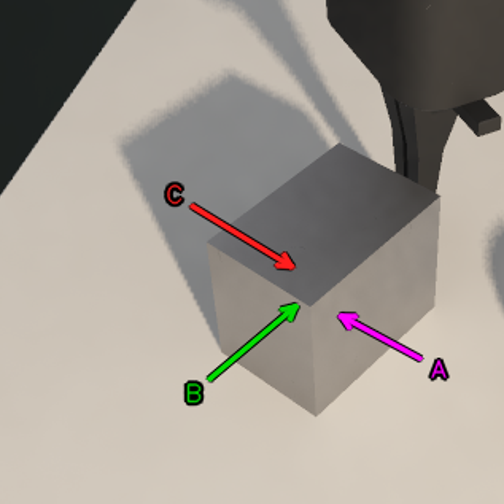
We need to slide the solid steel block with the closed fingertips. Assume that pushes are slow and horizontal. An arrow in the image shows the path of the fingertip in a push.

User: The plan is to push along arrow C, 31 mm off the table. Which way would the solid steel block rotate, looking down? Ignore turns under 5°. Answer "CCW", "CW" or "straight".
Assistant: CCW
